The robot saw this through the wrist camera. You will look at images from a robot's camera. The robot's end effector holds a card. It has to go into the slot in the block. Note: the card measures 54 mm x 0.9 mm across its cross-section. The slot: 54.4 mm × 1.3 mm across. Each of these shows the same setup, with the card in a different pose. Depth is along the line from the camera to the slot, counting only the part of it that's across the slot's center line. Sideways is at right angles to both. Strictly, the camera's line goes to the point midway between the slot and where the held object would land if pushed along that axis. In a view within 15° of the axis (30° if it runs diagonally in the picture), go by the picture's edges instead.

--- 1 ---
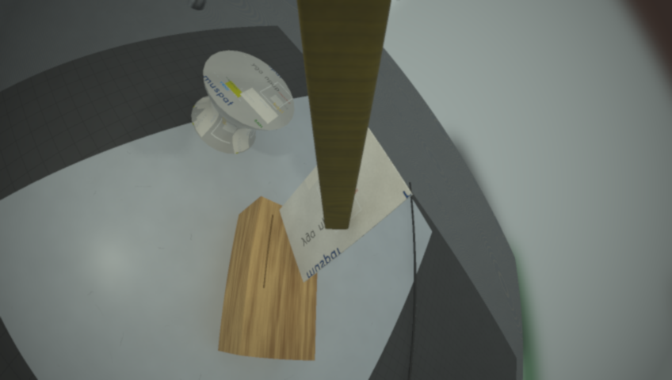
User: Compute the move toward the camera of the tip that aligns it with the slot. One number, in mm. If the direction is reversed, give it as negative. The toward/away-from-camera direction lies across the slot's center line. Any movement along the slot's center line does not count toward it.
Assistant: 6
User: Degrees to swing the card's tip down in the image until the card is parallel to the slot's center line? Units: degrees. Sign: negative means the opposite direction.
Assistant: -13
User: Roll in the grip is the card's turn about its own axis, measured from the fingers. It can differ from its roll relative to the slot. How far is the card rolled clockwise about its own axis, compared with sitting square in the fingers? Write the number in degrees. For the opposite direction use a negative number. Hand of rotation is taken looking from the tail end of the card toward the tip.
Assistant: -17
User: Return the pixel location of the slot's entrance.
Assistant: x=268, y=249
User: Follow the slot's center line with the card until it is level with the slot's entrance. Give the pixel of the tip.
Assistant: x=276, y=250
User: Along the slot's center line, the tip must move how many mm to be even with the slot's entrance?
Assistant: 17 mm

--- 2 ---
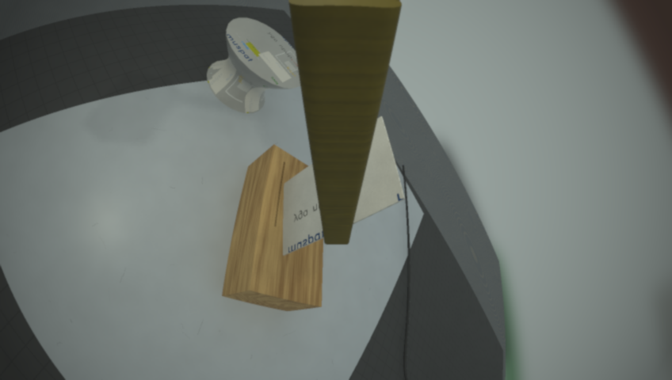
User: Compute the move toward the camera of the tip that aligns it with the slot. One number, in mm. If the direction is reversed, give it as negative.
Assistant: -11
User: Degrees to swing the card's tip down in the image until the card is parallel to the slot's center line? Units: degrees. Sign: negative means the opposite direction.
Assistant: -2
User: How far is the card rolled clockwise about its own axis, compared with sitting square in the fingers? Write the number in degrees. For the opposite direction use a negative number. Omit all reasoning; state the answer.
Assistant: -4
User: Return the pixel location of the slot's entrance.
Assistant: x=279, y=191
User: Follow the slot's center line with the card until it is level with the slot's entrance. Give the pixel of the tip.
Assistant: x=282, y=218
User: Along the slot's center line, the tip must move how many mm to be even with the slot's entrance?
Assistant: 1 mm

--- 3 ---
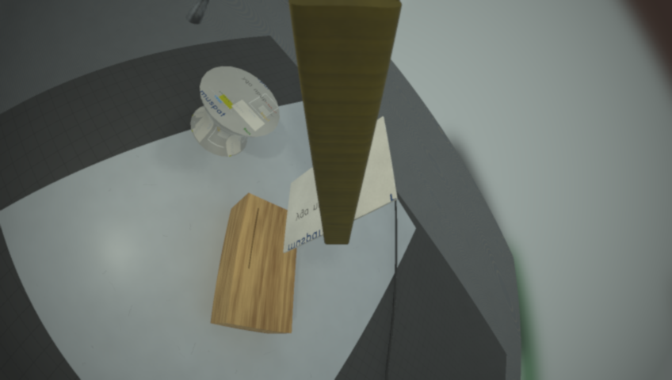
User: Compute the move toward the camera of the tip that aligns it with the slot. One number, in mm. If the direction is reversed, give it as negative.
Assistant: 0
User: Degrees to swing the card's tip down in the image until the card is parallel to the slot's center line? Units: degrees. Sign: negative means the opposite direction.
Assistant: 0
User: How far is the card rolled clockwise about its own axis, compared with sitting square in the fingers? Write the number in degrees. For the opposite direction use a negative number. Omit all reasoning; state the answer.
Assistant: 0
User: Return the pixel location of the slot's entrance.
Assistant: x=253, y=236
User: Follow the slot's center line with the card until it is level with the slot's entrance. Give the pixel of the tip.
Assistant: x=253, y=236
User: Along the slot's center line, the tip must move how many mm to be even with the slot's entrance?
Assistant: 50 mm

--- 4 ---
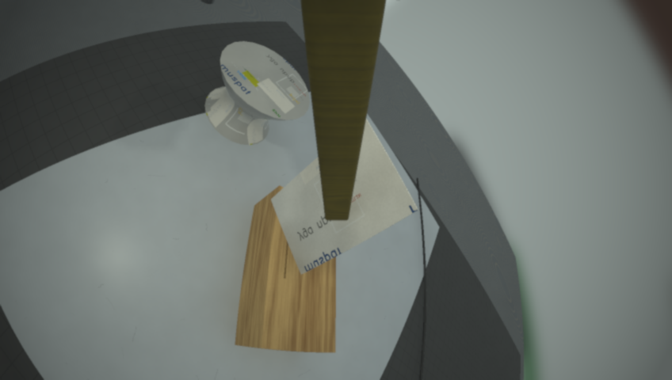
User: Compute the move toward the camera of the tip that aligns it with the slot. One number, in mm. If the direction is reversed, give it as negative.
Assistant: -3
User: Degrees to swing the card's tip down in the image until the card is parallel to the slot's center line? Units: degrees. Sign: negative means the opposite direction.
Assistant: -5
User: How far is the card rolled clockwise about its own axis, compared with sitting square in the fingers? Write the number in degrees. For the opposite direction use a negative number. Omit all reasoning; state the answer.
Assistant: -28
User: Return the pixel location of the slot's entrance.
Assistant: x=288, y=239
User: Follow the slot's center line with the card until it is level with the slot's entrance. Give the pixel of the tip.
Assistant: x=282, y=237
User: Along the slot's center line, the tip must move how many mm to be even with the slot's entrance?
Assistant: 3 mm
